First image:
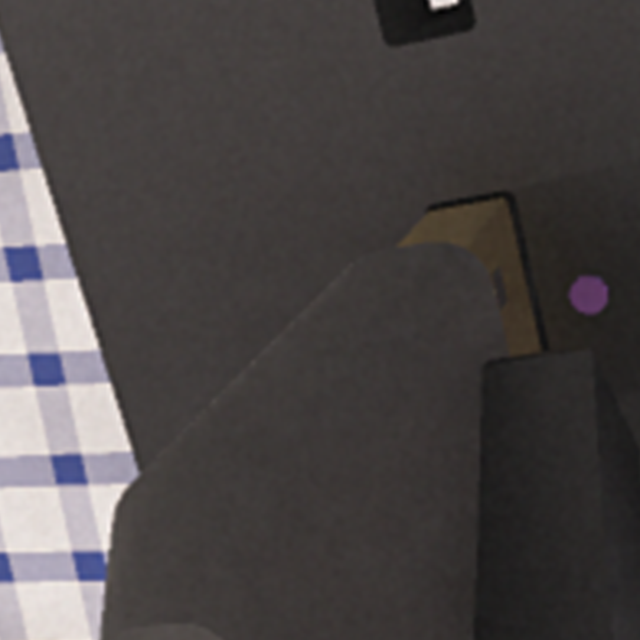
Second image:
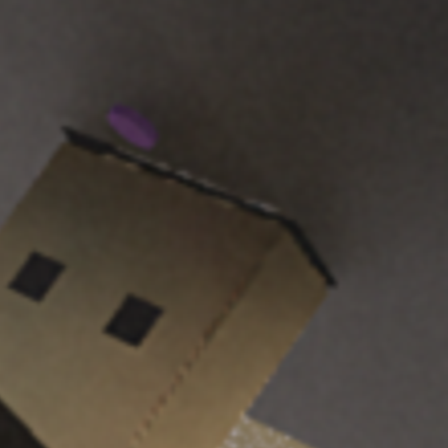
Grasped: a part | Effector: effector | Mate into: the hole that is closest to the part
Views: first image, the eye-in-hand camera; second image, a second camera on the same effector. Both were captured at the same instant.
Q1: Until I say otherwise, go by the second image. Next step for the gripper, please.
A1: It's lined up and straight, so push it straight in.
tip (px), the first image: [491, 311]
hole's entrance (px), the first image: [494, 309]
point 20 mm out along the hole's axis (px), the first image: [403, 442]
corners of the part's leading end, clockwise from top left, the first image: [426, 211], [507, 196], [555, 408], [477, 419]
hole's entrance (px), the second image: [196, 205]
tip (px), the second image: [195, 211]
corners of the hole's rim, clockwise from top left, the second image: [56, 122], [292, 215], [343, 291], [112, 196]
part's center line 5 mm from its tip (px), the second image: [121, 315]
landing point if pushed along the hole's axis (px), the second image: [198, 207]
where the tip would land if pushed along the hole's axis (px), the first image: [492, 310]
